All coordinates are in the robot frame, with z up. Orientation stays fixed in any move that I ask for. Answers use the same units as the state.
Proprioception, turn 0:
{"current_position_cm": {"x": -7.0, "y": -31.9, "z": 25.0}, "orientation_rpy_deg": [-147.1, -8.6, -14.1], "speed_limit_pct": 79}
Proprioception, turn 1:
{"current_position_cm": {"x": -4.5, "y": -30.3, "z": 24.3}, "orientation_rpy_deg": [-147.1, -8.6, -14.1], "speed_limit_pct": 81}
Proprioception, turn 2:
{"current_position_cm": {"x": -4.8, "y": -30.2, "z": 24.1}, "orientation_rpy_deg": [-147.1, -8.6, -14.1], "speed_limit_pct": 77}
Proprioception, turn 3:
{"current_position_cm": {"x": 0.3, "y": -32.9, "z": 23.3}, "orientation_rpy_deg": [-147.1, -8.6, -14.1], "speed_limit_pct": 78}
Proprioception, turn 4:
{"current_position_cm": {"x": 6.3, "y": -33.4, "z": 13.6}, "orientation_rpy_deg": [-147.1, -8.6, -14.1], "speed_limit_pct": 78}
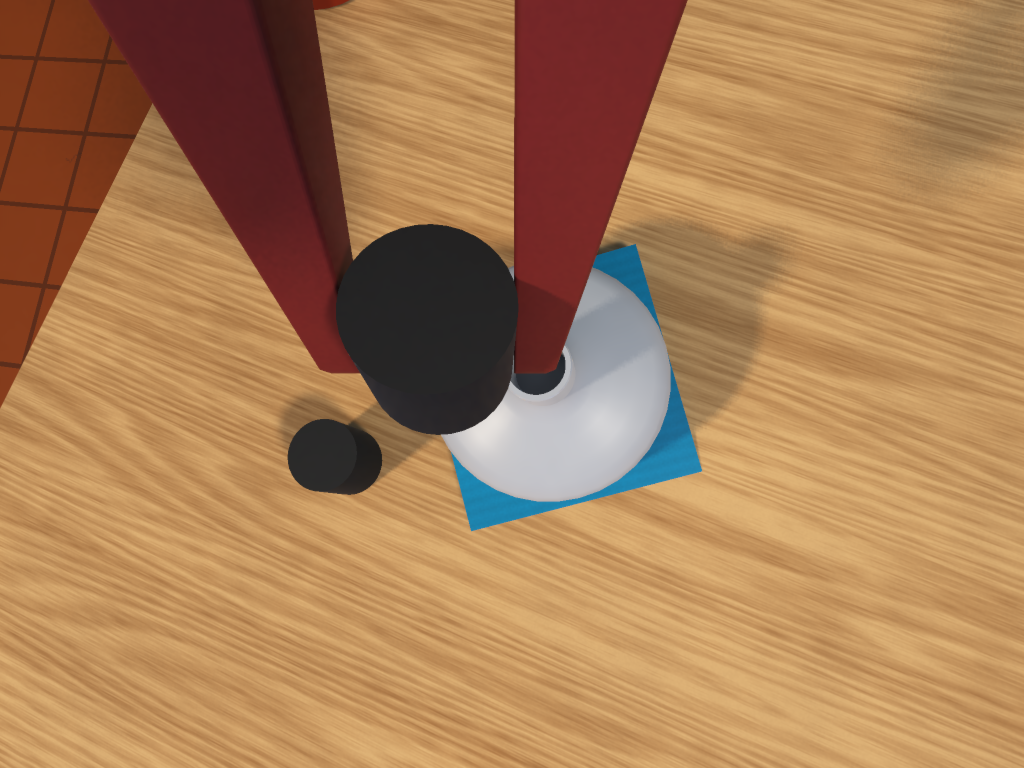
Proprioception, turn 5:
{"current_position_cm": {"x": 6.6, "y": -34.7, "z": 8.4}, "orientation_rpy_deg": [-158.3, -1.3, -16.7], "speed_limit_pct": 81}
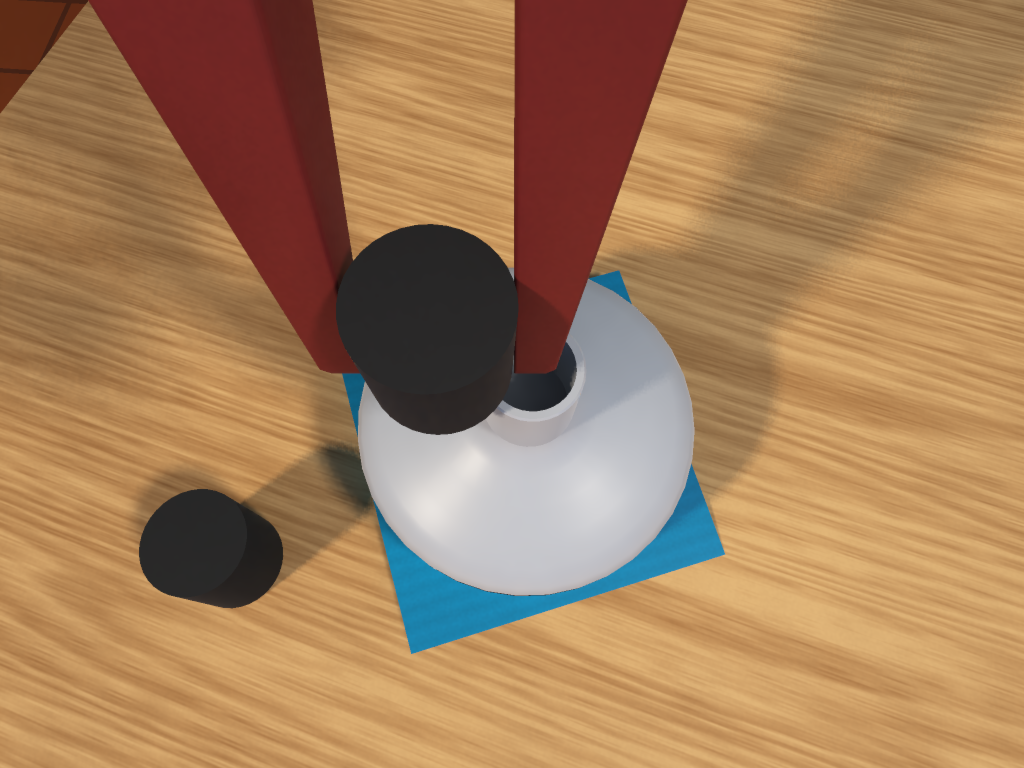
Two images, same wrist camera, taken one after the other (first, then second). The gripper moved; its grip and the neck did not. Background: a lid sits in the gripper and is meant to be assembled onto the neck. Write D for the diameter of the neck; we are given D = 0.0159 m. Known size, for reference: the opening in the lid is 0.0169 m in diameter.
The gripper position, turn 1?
{"x": -4.5, "y": -30.3, "z": 24.3}

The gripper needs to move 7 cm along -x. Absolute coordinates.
{"x": -0.4, "y": -34.7, "z": 8.4}
